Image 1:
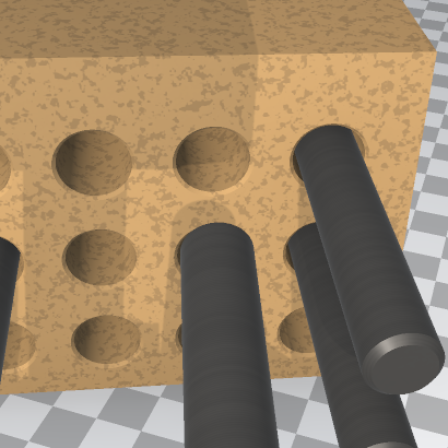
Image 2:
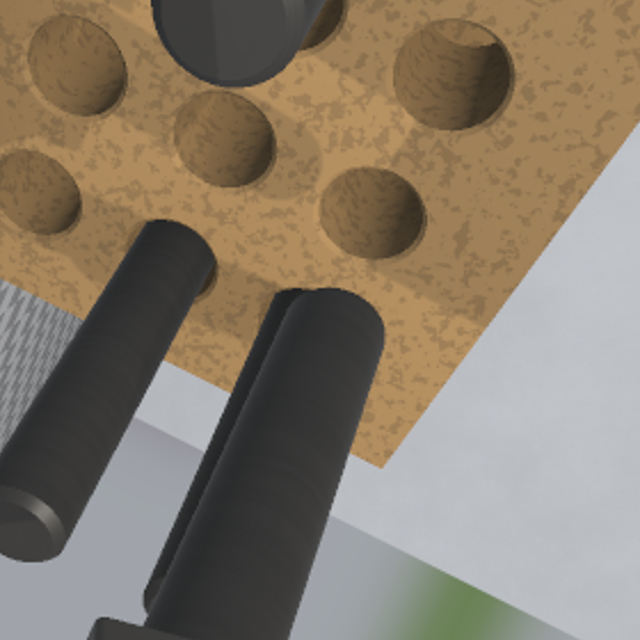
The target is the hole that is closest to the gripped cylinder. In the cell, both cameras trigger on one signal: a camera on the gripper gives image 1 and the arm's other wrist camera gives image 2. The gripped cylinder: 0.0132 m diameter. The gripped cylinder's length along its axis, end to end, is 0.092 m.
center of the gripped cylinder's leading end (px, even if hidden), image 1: (216, 247)
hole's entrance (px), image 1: (213, 162)
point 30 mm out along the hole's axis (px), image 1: (227, 249)
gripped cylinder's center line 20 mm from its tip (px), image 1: (222, 324)
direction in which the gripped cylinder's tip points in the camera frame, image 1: [-0.07, -0.60, 0.80]
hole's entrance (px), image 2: (369, 217)
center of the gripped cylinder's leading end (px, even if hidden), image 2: (336, 326)
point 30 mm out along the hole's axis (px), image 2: (326, 334)
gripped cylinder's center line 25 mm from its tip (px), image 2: (289, 444)
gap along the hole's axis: 30.0 mm
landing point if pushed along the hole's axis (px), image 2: (378, 209)
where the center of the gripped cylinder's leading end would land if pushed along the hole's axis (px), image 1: (204, 160)
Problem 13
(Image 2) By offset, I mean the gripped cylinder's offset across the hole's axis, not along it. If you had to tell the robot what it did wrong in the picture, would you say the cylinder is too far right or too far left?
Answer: I'd say it's too far right.
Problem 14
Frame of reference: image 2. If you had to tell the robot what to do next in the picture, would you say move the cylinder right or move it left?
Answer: I'd say move it left.
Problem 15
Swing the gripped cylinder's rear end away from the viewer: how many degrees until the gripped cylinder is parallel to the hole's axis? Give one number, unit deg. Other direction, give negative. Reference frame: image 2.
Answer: 2
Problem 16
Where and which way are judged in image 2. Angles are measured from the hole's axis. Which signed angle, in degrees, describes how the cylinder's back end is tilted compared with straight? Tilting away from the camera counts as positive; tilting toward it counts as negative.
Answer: -2°
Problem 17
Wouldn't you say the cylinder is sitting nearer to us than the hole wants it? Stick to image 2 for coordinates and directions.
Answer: Yes
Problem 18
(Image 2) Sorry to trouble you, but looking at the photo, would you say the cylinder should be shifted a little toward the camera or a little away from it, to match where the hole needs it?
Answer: away
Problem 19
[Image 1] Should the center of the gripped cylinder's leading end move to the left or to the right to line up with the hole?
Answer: right
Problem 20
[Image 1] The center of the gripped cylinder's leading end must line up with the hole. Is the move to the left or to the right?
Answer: right
